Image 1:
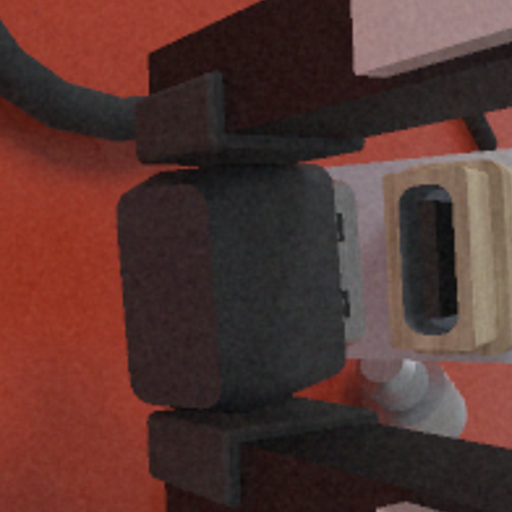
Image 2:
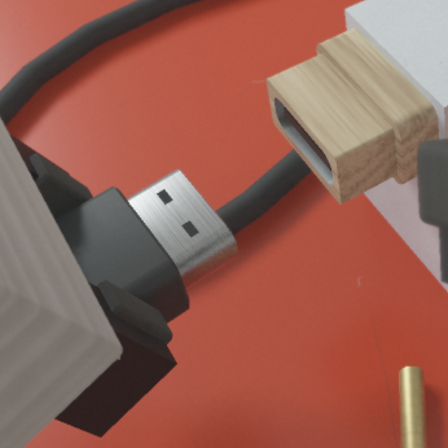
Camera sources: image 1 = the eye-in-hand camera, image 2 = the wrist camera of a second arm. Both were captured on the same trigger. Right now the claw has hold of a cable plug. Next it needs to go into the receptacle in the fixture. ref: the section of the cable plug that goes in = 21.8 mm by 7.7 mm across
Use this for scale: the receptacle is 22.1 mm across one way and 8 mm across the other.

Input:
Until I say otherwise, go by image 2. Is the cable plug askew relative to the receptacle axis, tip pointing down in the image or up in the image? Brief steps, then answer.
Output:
Tip at (207, 210)
20 mm back along its center line: (108, 271)
If it were straight, that would be at (103, 262)
The difference has a component of 10.3 px down in the image
At about 5.78 px/mm, that's 10.3 / 5.78 = 1.8 mm
Its back end leans asin(1.8 / 20) = 5° that way, so its tip points up in the image
So: up

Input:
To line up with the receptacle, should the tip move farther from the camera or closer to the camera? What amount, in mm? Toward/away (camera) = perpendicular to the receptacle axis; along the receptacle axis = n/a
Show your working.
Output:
Image 2: tip at (207, 210), receptacle at (302, 140)
Image 1: tip at (334, 262), receptacle at (427, 259)
Let g be the gap along the axis, d the offset away from image 2's camera, and s the offset downward in image 2
s ≈ 3.8 mm
In image 2 it looks 20.8 mm out along the axis: 0.96 g + 0.28 d = 20.8
In image 1 it looks -0.2 mm across the axis (down is positive): -0.68 d + 0.73 s = -0.2
Solving: g = 20.4 mm, d = 4.4 mm
So: closer, 4.4 mm

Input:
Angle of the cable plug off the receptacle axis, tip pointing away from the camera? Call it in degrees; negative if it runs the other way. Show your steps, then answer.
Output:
If it were straight, the cable plug would be seen about 79° from end-on
It's seen about 79° from end-on
Its back end leans 79 - 79 = 0°
So: 0

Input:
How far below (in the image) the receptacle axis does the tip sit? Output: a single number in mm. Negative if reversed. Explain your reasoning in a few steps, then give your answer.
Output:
Tip at (207, 210), receptacle at (302, 140)
Gap along the axis ≈ 20.4 mm
Pushed straight in, it lands at (305, 161)
Its miss has a component of 20.2 px down in the image
Scale that way ≈ 5.34 px/mm
Offset = 20.2 / 5.34 = 3.8 mm
So: 3.8
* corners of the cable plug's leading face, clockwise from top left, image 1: (301, 182), (355, 177), (368, 345), (313, 344)
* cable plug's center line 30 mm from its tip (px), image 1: (205, 289)
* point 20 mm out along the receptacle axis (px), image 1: (378, 262)
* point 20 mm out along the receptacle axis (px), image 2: (205, 188)
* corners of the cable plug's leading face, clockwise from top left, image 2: (174, 162), (234, 233), (242, 260), (183, 189)
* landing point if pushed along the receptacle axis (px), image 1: (388, 260)

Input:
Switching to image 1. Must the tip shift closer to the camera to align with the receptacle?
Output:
yes

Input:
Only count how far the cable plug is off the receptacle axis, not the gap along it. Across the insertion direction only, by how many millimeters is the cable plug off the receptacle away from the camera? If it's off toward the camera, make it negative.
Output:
+5.8 mm

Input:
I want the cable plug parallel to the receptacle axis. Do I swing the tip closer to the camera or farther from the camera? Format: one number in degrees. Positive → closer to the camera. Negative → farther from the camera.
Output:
-3

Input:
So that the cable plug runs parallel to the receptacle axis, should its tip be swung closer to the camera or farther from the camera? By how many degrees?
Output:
farther, 3°
